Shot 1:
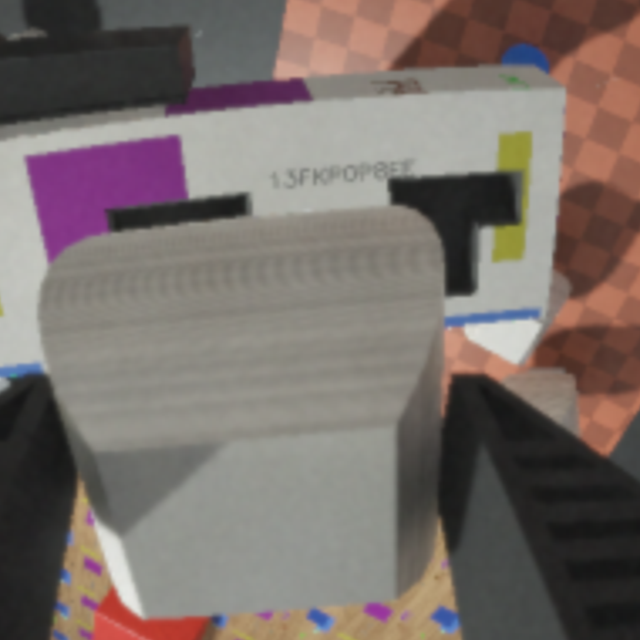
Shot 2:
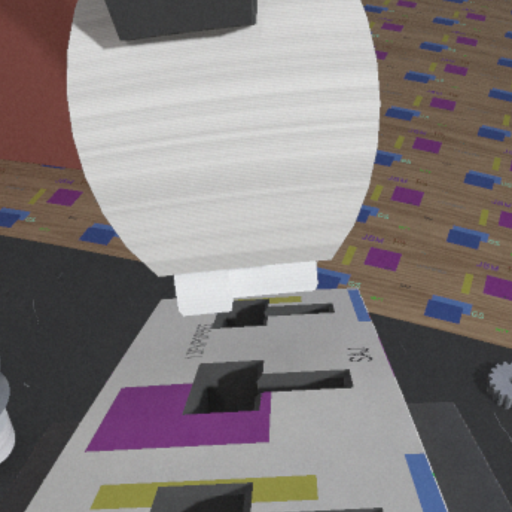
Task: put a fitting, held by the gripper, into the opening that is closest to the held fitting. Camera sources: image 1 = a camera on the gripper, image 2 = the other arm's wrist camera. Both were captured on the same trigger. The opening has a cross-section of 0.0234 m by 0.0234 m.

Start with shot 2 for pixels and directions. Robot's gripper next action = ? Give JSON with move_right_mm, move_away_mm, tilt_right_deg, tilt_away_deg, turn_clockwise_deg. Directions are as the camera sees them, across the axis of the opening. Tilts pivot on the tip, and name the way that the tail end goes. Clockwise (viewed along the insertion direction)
{"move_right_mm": 2.2, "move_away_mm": -12.0, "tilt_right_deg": 2, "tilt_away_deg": 4, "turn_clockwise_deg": 1}
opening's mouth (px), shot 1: [186, 264]
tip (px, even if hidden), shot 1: [256, 275]
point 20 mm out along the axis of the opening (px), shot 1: [186, 322]
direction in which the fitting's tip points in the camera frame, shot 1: [0.00, -0.56, 0.83]
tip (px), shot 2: [251, 291]
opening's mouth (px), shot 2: [271, 382]
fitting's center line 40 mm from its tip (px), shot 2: [225, 52]
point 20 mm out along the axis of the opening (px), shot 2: [262, 257]
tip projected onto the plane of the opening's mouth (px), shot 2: [256, 361]
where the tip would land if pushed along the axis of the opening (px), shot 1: [251, 243]
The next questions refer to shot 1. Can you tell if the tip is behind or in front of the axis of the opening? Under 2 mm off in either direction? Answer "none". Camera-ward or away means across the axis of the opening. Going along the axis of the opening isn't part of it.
in front
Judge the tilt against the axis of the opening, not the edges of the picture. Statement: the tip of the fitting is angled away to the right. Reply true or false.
true
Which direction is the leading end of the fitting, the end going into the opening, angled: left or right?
right
